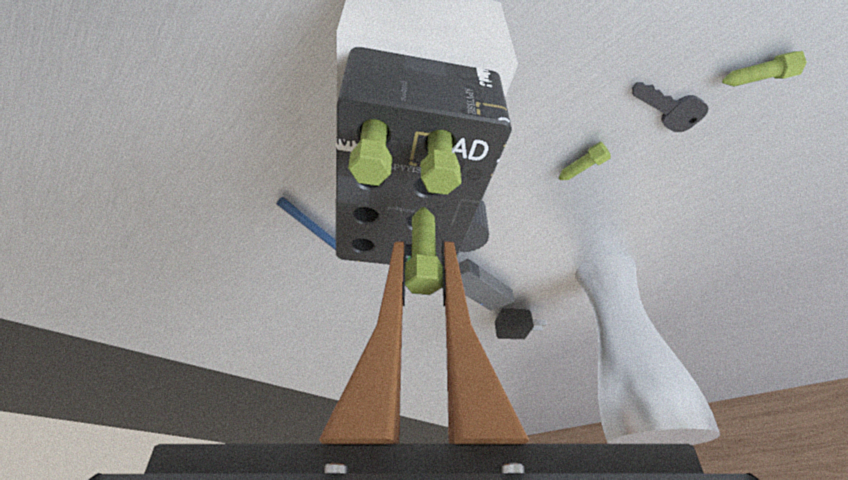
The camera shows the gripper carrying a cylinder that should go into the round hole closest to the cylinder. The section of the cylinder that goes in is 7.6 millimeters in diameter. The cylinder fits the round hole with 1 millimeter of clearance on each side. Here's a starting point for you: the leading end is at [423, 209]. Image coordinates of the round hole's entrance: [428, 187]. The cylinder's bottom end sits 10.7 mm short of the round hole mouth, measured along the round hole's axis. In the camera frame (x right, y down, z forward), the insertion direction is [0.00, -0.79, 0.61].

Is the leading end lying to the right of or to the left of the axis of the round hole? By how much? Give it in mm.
left, 2 mm

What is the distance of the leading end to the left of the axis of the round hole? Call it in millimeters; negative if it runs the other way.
2

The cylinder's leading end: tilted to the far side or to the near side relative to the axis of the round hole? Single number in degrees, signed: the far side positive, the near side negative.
0

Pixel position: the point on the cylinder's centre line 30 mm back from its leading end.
[423, 284]

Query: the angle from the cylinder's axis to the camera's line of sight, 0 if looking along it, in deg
48 degrees

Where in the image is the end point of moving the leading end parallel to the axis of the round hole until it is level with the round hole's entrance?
[423, 187]
